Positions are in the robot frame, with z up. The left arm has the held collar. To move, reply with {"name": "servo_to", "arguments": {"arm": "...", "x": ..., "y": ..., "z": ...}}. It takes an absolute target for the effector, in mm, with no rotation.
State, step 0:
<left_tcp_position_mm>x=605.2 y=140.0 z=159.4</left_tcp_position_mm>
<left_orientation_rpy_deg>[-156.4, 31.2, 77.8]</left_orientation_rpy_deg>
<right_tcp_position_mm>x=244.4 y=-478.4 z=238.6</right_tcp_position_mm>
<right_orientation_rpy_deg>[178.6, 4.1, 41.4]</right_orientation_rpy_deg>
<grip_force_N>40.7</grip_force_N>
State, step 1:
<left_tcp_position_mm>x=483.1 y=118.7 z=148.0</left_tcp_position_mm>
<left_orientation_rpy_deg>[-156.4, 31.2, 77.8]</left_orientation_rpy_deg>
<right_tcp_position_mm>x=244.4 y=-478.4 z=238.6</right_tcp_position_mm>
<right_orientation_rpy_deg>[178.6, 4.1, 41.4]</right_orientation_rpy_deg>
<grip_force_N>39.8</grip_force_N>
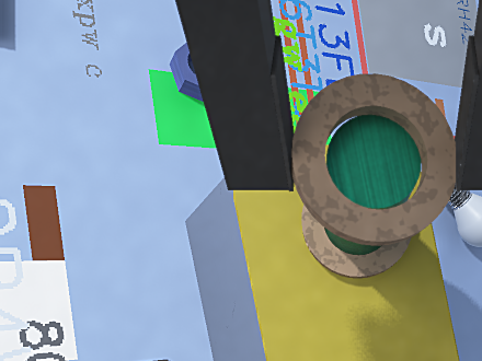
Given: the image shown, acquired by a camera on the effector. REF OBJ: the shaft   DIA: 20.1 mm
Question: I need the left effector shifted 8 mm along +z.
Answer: {"name": "servo_to", "arguments": {"arm": "left", "x": 483.1, "y": 118.7, "z": 156.0}}

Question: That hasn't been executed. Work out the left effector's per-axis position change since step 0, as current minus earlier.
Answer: x=-122.1 y=-21.3 z=-11.4
